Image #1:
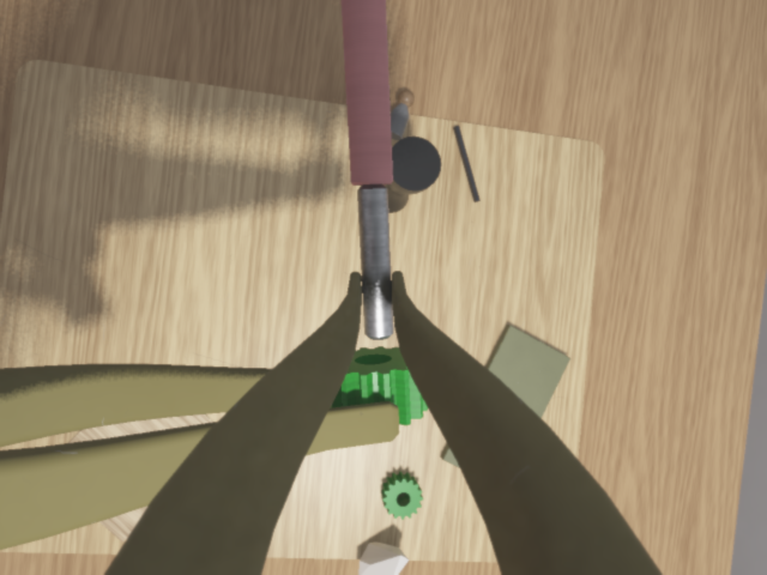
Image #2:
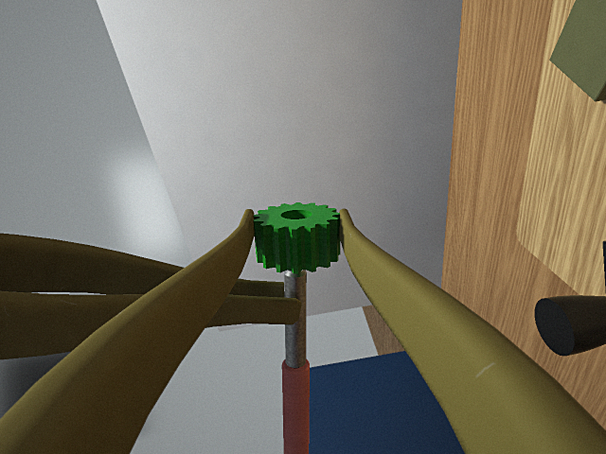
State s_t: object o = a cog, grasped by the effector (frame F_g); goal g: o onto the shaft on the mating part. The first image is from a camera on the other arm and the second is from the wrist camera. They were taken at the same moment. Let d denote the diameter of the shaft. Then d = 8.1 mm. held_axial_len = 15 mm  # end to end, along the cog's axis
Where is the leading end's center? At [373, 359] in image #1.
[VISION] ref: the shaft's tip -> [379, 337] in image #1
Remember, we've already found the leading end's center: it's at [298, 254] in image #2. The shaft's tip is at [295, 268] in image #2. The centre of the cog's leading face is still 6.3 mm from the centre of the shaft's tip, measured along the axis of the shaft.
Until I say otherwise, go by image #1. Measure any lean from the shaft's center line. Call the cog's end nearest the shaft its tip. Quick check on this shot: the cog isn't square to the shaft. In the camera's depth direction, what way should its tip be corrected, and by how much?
Toward the camera, 2°
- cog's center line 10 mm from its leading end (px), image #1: [375, 393]
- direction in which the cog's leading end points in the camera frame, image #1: [-0.05, -0.99, -0.13]
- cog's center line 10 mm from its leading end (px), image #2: [296, 227]
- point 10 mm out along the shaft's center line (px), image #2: [295, 242]
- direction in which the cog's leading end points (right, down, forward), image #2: [0.04, 0.94, 0.34]
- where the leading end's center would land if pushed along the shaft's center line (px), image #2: [298, 271]
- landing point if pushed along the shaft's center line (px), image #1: [372, 337]

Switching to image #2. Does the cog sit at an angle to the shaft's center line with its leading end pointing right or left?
right
